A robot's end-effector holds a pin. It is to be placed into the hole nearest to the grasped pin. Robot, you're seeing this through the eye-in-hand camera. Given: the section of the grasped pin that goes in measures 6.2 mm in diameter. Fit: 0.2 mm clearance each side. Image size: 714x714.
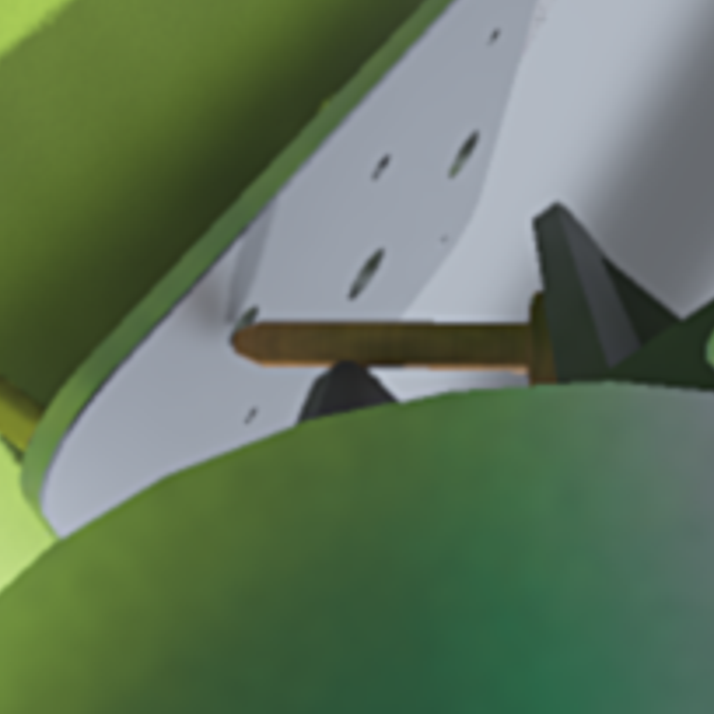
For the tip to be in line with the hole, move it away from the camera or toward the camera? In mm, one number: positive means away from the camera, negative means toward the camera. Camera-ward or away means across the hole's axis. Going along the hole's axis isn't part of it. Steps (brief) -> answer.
Tip at [237, 342], hole at [243, 325]
Gap along the axis ≈ 1.4 mm
Pushed straight in, it lands at [228, 336]
Its miss has a component of 6.2 px toward the camera
Scale that way ≈ 2.26 px/mm
Offset = 6.2 / 2.26 = 2.7 mm
Final answer: 2.7

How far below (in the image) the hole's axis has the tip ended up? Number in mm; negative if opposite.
2.4

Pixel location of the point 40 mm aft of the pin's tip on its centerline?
[539, 347]

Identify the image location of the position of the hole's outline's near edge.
[237, 321]

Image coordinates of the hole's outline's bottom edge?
[230, 345]

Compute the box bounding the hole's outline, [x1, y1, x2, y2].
[228, 305, 258, 345]

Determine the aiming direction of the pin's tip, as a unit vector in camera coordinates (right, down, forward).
[-0.97, 0.01, 0.23]

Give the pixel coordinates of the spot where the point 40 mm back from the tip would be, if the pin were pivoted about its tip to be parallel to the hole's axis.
[492, 515]
